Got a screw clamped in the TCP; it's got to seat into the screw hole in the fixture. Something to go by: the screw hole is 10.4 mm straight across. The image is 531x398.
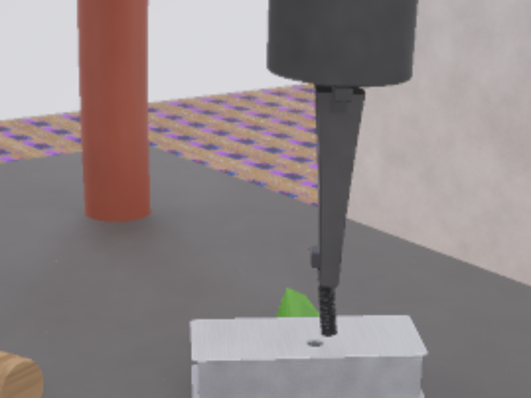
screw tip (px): [328, 333]
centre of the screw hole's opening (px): [314, 343]
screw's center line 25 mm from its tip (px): [326, 292]
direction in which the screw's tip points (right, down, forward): [0.04, 0.93, 0.38]
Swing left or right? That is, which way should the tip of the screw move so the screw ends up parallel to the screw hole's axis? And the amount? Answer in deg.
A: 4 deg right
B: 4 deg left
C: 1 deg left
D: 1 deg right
B
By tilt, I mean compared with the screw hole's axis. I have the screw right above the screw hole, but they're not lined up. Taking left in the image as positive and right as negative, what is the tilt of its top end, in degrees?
4°
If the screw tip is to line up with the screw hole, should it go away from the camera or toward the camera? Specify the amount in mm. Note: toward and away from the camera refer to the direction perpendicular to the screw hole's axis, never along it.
Hard to tell from this view: probably between 3.0 mm toward and 9.0 mm away. I'd look again from closer, or from another side.
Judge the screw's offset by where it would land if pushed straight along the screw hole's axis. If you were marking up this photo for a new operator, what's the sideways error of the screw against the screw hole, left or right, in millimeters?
Right, 8.0 mm
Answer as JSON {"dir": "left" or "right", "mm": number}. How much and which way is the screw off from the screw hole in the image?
{"dir": "right", "mm": 8.0}
